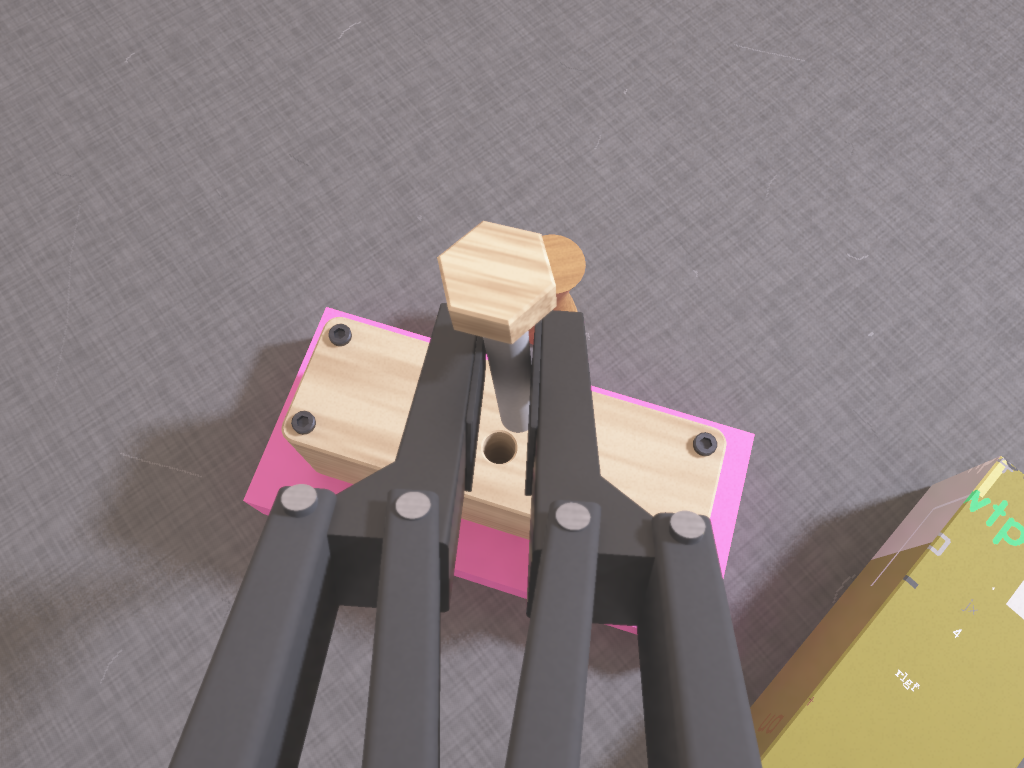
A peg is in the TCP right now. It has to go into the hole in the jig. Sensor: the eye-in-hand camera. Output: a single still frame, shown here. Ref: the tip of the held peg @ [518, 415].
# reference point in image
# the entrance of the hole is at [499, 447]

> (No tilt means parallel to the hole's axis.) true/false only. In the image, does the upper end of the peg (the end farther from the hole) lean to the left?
true

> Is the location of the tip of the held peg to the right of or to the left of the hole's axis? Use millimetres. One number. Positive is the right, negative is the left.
4.3

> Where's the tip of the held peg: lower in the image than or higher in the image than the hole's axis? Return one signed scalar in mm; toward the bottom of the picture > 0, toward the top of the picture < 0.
0.3

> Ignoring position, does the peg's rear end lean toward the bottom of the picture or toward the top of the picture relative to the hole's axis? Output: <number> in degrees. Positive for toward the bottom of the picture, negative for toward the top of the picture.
-4

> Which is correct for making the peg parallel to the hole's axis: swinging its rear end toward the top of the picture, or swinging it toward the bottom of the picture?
down
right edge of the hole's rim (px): [515, 447]
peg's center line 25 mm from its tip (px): [511, 368]
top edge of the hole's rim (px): [499, 431]
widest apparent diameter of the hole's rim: 33 px
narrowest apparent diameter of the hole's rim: 32 px
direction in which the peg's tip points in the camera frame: [0.06, 0.41, 0.91]
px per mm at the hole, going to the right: 4.0

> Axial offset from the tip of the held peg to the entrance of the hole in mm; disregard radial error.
Can't tell exactly from nearly end-on: roughly 20 to 41 mm. A side view would settle it.
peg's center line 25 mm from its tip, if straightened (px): [521, 377]
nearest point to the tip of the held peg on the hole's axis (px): [498, 414]
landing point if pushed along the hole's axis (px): [516, 448]
